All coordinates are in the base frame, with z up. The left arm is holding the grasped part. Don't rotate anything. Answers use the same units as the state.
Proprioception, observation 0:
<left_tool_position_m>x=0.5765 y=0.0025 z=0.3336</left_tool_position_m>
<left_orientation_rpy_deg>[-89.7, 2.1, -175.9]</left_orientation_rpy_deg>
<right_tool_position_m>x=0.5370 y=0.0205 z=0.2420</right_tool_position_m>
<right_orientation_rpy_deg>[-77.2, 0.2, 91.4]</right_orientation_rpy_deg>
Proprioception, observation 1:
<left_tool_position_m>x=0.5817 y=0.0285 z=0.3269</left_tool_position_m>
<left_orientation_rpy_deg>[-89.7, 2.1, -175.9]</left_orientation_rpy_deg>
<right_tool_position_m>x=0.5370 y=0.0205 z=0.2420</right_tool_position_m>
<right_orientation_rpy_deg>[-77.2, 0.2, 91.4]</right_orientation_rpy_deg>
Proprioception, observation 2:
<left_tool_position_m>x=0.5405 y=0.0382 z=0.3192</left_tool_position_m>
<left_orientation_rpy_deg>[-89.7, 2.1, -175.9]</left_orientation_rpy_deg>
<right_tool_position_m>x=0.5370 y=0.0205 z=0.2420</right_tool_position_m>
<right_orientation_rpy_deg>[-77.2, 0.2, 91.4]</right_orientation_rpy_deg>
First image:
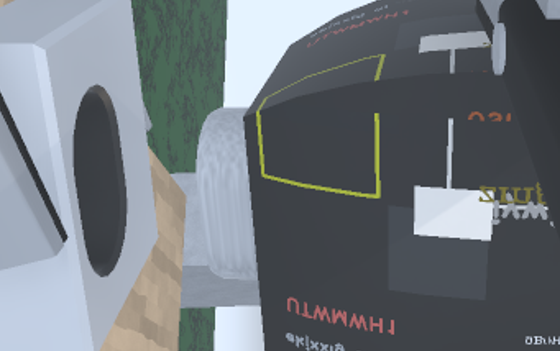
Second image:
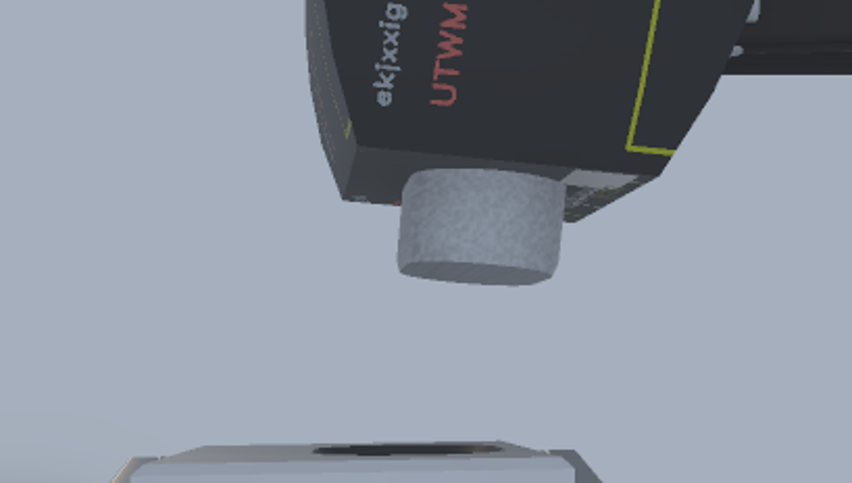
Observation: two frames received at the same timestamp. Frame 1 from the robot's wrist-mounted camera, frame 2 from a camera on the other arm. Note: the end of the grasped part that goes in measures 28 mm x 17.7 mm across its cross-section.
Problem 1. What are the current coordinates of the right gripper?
x=0.5370 y=0.0205 z=0.2420
